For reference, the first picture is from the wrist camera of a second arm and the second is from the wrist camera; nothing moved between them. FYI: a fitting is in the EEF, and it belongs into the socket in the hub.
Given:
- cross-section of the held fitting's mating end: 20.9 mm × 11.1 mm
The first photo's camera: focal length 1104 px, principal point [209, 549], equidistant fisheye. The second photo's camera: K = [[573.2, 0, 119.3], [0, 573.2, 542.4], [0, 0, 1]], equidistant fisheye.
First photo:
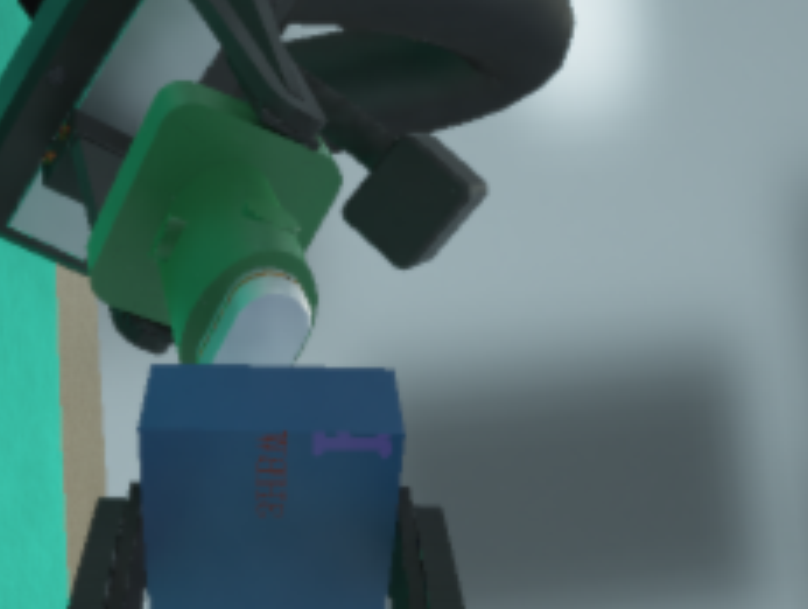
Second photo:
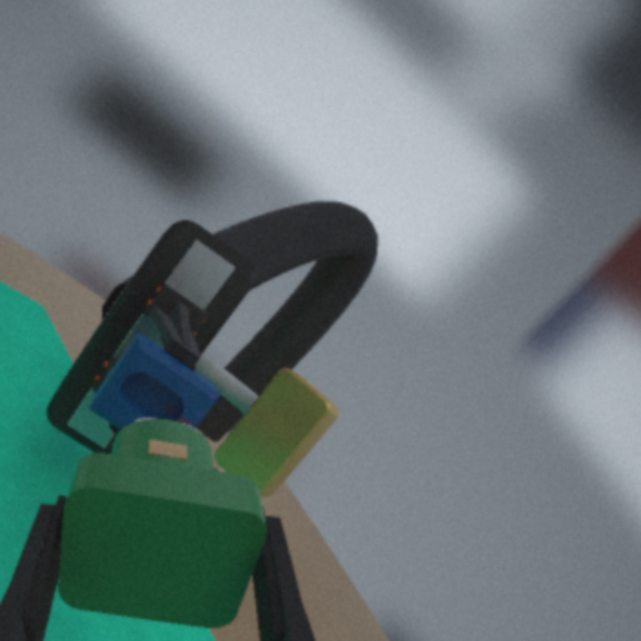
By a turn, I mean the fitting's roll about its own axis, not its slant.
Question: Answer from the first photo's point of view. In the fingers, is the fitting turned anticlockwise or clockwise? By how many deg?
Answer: Anticlockwise, 6.9°

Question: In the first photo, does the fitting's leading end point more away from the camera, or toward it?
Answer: Toward

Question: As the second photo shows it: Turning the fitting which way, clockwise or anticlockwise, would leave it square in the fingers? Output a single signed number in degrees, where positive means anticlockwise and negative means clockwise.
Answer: 6.9
